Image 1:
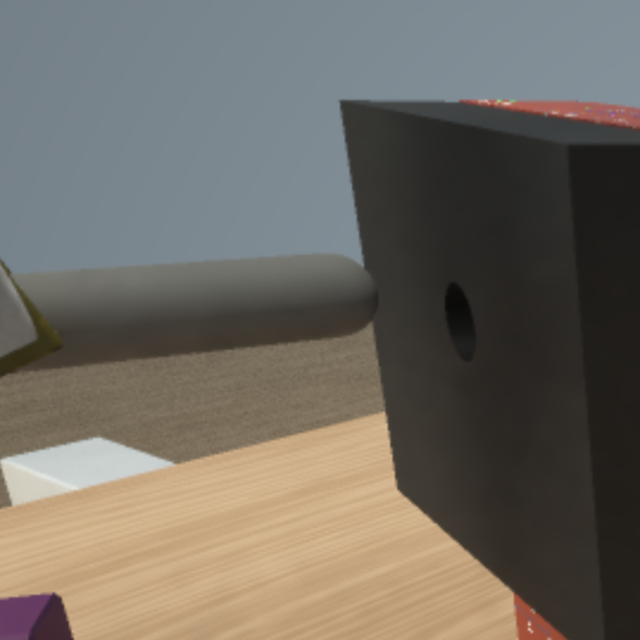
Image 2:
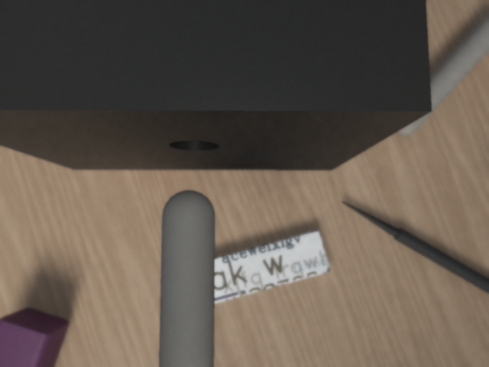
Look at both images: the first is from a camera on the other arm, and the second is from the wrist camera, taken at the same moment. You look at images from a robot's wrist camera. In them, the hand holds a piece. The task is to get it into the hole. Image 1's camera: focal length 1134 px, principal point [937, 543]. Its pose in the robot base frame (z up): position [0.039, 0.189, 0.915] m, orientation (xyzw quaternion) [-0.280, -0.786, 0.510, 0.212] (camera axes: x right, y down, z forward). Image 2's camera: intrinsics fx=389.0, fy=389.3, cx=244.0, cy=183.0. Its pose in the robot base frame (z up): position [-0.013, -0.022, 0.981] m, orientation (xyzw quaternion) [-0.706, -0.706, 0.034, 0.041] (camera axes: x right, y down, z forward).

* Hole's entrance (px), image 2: [194, 145]
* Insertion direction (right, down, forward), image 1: [0.75, -0.22, 0.62]
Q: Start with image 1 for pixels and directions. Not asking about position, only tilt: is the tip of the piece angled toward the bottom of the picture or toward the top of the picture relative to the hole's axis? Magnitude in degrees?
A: 0°
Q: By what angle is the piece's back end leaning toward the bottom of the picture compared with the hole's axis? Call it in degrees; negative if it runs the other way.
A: 0
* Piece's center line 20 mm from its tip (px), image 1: [253, 302]
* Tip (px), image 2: [189, 190]
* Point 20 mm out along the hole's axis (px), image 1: [349, 333]
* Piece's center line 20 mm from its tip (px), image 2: [188, 261]
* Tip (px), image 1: [375, 291]
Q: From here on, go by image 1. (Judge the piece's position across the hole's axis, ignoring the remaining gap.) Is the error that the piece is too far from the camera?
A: No
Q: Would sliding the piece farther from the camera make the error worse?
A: No
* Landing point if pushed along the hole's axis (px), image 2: [190, 140]
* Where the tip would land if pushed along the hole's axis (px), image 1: [454, 285]
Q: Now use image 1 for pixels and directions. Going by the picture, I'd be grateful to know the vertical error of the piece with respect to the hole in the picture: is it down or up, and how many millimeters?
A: Up, 7 mm
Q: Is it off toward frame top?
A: Yes
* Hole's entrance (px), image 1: [460, 322]
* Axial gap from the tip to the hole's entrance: 14 mm
